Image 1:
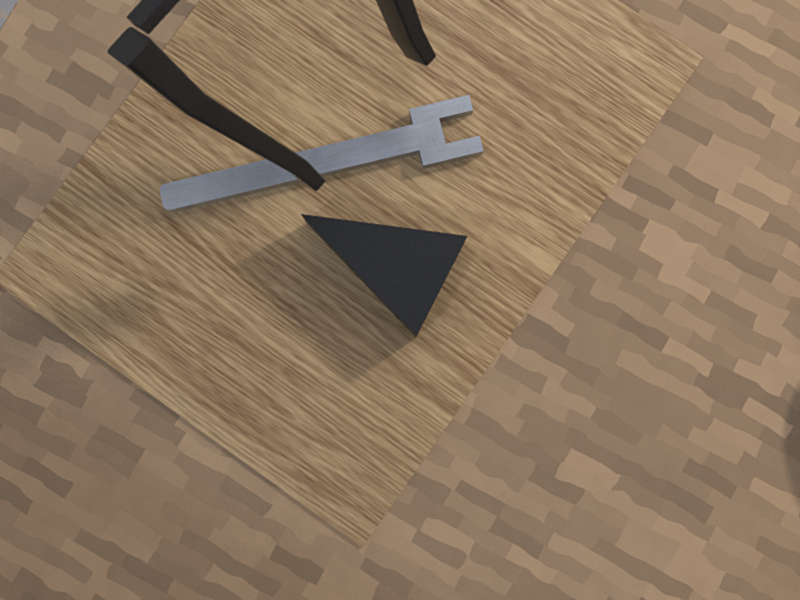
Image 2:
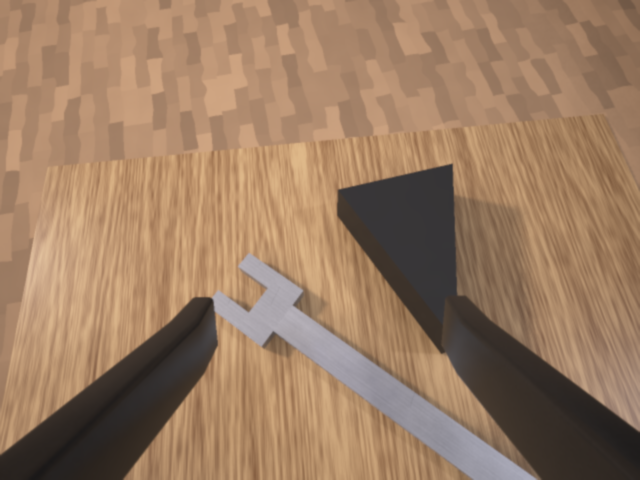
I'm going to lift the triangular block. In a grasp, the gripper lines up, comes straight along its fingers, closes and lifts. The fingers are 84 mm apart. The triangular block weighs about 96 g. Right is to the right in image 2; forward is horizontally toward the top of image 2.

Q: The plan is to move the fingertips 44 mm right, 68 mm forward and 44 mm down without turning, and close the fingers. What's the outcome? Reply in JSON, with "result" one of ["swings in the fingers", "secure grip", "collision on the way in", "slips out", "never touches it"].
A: {"result": "slips out"}

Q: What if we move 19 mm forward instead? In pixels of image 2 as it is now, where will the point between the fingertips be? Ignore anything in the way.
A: (328, 274)

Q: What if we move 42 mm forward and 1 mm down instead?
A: (328, 221)

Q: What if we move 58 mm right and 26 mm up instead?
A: (516, 305)

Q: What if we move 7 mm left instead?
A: (310, 322)
